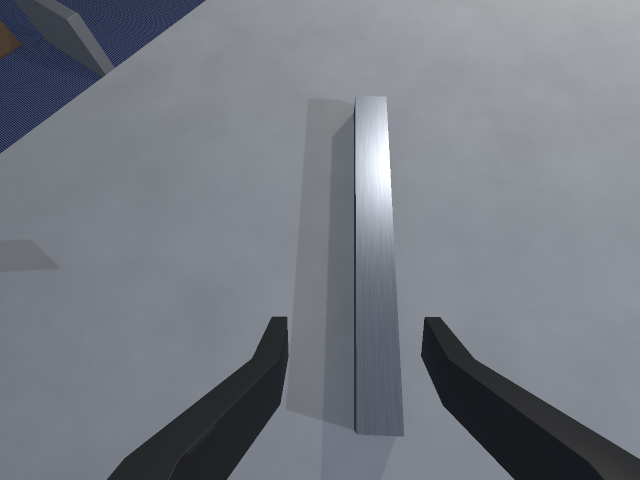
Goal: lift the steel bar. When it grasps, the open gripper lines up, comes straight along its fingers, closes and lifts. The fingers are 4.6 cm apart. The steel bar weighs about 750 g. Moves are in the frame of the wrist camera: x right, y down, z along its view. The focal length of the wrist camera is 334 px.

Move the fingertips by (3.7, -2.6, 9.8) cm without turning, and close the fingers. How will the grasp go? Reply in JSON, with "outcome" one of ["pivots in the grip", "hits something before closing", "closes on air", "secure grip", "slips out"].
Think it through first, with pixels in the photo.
Open fingertips: (361, 251) and (434, 251)
Their height above the table: 1.4 cm
Way in: a finger hits the steel bar at (355, 267).
Answer: {"outcome": "hits something before closing"}

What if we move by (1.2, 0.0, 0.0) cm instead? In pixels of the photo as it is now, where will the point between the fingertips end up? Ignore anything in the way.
(389, 336)

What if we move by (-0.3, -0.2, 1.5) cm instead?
(344, 321)

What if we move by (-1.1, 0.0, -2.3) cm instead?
(323, 361)

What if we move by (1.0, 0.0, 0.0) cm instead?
(383, 336)
